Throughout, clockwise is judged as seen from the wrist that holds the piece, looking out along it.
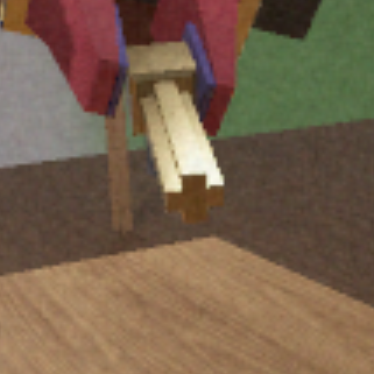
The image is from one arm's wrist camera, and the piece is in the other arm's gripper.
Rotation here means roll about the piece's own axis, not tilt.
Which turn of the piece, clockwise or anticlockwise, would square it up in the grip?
Anticlockwise
